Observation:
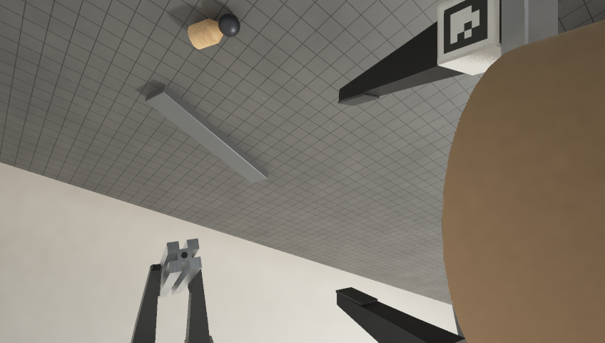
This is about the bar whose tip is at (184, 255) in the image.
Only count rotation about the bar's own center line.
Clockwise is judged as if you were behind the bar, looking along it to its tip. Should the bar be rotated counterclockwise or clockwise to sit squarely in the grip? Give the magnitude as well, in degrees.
6.5 degrees counterclockwise
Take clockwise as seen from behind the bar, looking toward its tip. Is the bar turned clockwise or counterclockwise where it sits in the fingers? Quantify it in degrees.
6.5 degrees clockwise
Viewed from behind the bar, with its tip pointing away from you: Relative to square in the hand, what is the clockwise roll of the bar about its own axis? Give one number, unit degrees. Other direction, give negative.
6.5
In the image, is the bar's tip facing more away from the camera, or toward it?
toward
